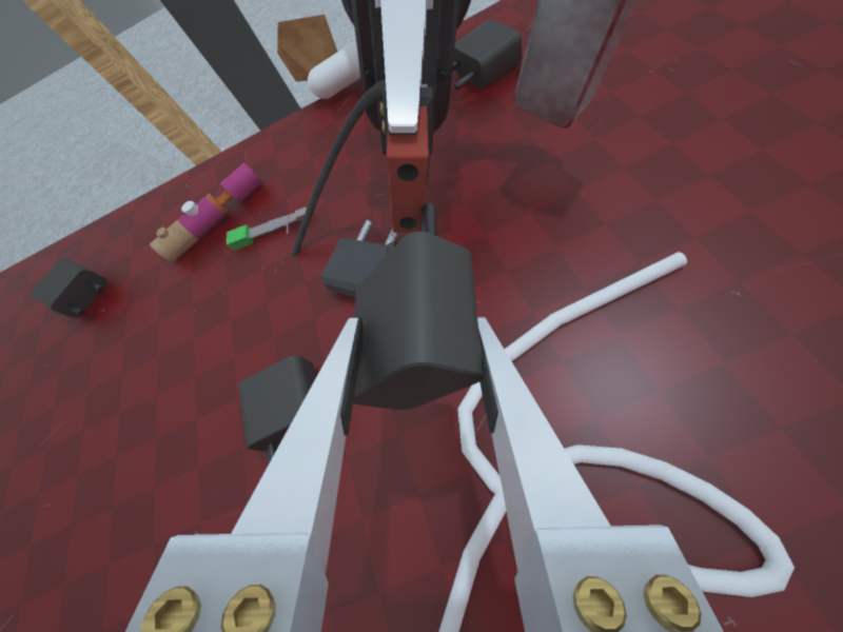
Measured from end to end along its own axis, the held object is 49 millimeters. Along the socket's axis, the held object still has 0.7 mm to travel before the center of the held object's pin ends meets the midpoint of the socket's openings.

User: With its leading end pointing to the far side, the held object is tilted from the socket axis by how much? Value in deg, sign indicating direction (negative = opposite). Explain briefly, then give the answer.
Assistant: If it were straight, the held object would be seen about 52° from end-on
It's seen about 49° from end-on
Its tail end leans 52 - 49 = 3° to the near side, so its leading end points to the far side
Final answer: +3
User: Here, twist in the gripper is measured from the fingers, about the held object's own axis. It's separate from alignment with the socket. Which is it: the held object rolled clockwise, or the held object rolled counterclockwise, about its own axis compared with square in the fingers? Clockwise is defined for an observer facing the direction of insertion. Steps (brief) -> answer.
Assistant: Across its leading end, its midline runs from (403, 225) to (415, 230)
Square in the fingers, that would run from (402, 227) to (416, 227)
So it's rolled about 32° clockwise
Final answer: clockwise
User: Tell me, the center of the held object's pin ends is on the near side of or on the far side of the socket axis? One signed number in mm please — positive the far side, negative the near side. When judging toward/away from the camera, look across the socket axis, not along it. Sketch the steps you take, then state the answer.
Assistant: Leading end at (409, 227), socket at (408, 200)
Gap along the axis ≈ 0.7 mm
Pushed straight in, it lands at (409, 225)
Its miss has a component of 25.6 px to the far side
Scale that way ≈ 2.39 px/mm
Offset = 25.6 / 2.39 = 10.7 mm
Final answer: +10.7
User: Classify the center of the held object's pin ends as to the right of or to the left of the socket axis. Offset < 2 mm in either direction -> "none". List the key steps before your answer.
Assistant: Leading end at (409, 227), socket at (408, 200)
Gap along the axis ≈ 0.7 mm
Pushed straight in, it lands at (409, 225)
Its miss has a component of 1.7 px right
Scale that way ≈ 3.57 px/mm
Offset = 1.7 / 3.57 = 0.5 mm
Final answer: none
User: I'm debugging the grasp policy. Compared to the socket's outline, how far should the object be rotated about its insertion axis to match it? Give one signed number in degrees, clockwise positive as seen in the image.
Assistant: -32°
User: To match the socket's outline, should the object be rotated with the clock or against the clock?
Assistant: against
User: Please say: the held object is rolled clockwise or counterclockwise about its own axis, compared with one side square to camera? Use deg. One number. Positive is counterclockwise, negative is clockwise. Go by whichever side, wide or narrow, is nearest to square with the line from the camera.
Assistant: -32
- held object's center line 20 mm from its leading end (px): (410, 285)
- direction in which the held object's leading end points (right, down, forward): [-0.02, -0.89, 0.46]
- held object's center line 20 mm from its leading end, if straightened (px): (409, 287)
